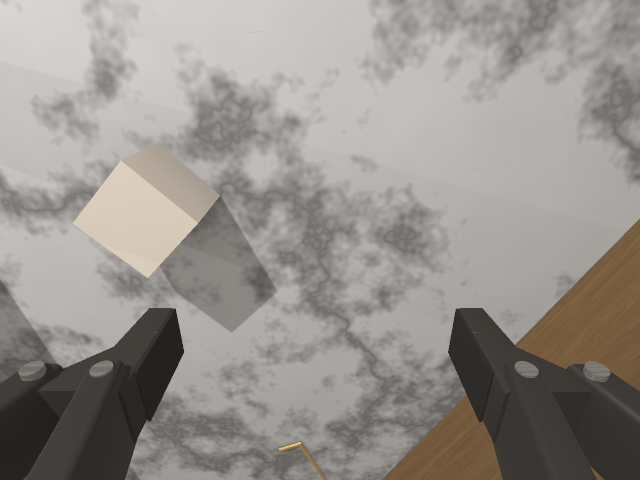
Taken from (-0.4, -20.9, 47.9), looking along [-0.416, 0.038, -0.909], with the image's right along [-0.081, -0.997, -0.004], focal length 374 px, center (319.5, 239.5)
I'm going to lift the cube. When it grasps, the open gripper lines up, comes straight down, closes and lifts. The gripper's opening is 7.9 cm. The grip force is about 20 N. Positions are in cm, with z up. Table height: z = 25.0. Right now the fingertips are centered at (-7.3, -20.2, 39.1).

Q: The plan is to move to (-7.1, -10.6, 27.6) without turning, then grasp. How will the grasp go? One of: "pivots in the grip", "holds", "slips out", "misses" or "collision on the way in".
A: holds

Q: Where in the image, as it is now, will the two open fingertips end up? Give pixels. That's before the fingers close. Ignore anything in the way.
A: (84, 209) and (220, 209)

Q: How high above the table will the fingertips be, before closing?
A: 2.6 cm
